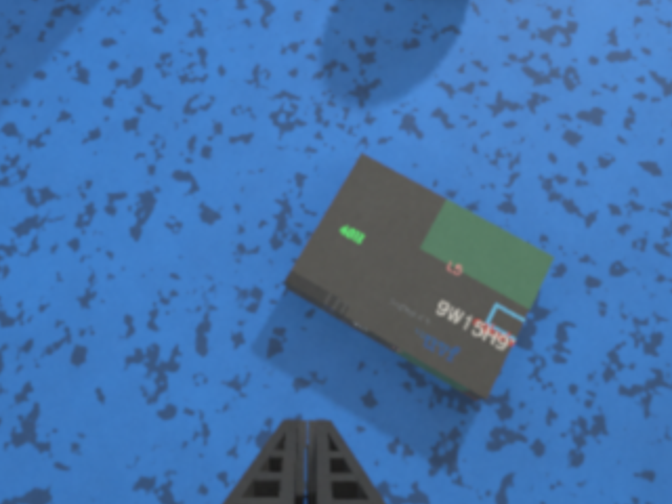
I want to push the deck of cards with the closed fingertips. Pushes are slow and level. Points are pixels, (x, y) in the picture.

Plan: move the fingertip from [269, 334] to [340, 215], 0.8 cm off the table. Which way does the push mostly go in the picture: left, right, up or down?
up

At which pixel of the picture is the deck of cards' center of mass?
[417, 273]

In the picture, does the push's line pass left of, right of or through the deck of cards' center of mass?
Left of it

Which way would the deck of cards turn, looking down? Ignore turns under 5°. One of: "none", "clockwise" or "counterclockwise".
clockwise
